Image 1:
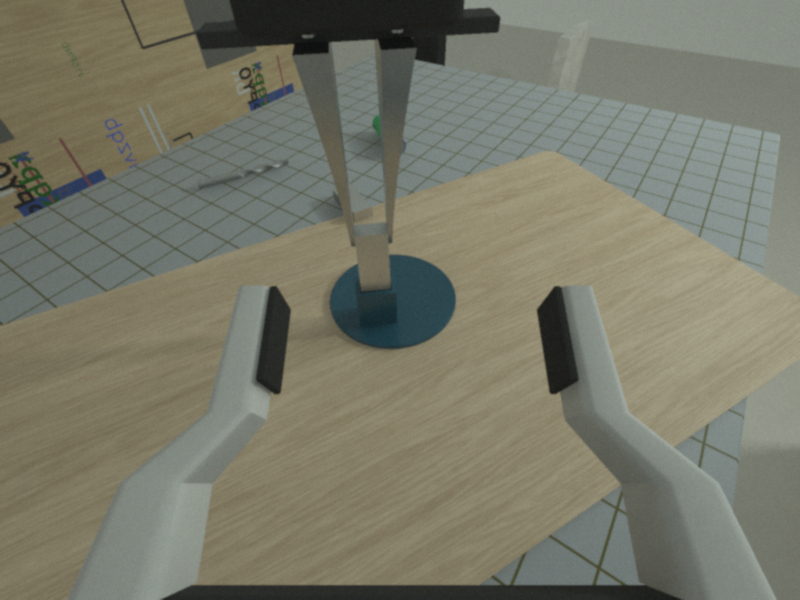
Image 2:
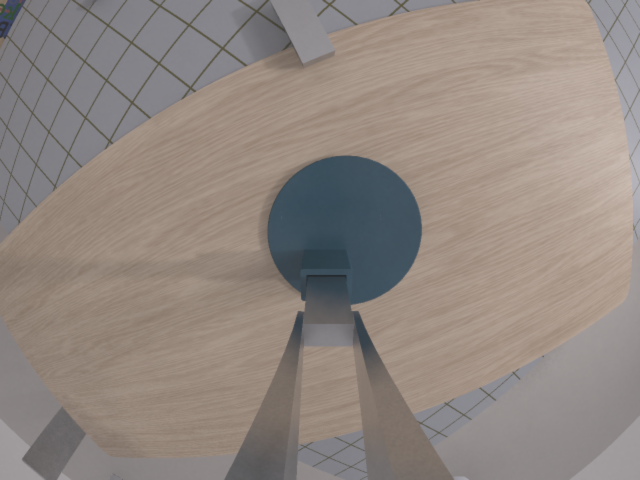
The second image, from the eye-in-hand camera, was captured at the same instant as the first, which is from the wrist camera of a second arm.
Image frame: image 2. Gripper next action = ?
It's lined up and straight, so push it straight in.
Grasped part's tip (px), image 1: (375, 284)
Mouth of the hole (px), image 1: (375, 284)
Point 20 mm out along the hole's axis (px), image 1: (373, 263)
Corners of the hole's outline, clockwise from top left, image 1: (359, 279), (390, 276), (391, 289), (360, 292)
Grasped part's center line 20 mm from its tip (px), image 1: (373, 262)
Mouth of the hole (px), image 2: (326, 285)
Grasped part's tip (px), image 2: (326, 285)
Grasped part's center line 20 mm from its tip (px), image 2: (327, 303)
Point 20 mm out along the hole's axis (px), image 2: (327, 303)
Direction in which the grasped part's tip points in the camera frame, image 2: [0.00, -0.30, 0.95]
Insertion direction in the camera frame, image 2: [0.00, -0.30, 0.95]
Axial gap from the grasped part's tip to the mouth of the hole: 0.02 cm
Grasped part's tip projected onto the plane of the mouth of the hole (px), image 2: (326, 285)
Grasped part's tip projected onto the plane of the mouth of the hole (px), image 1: (375, 284)
